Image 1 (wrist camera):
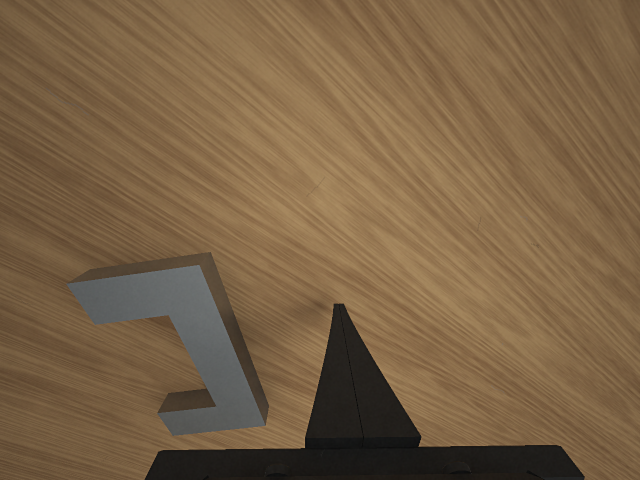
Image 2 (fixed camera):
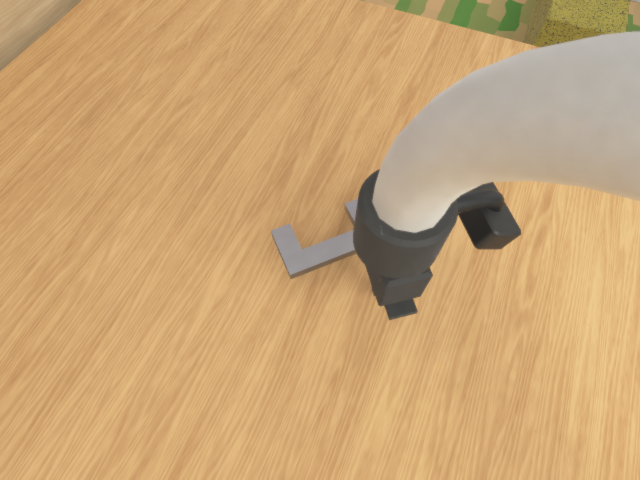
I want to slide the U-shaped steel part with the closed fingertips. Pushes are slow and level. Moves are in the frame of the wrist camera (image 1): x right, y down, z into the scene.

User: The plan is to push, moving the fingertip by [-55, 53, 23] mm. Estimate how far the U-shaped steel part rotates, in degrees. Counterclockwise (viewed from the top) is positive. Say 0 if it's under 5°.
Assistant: -14

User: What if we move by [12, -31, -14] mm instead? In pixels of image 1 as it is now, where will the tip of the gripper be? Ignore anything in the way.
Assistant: [373, 240]
